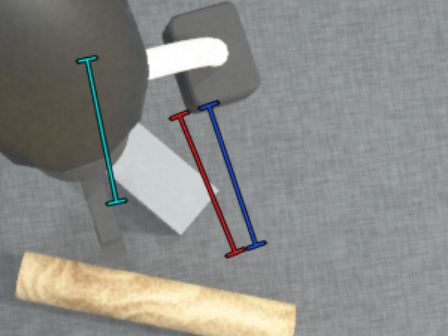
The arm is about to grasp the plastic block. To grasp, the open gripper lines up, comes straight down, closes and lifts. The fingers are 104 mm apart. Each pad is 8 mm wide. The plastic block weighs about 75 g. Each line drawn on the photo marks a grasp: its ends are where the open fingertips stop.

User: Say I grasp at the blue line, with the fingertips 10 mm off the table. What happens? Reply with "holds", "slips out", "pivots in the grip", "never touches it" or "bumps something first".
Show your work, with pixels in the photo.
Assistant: Open fingertips: (208, 105) and (255, 245)
Way in: clear.
Between the pads: nothing. They close 10 mm to the side of it.
Answer: never touches it
